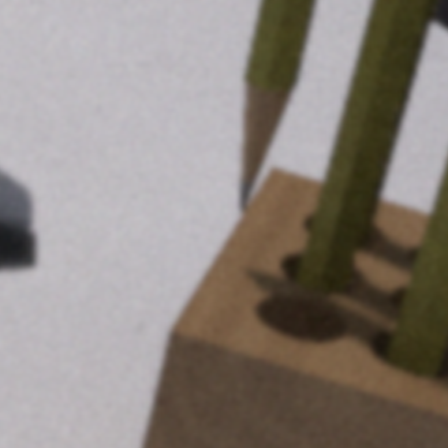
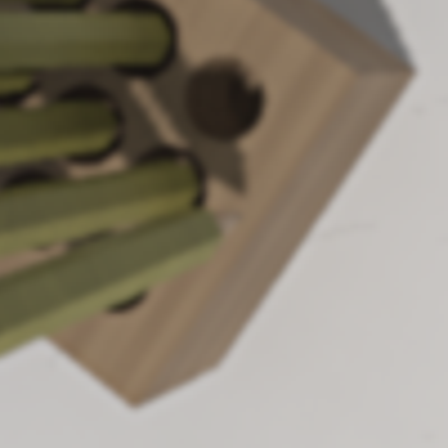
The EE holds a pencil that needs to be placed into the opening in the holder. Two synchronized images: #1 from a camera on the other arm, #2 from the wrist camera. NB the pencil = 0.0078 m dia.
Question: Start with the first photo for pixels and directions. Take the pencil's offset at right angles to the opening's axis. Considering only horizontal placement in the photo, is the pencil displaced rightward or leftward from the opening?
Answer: It's displaced leftward.

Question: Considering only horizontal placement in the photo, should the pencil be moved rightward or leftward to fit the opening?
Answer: It should be moved rightward.

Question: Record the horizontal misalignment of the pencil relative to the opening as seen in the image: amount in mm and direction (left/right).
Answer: 11.4 mm left

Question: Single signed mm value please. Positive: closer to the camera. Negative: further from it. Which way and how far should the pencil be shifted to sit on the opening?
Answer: 12.1

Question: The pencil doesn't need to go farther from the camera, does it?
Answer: No, it doesn't.
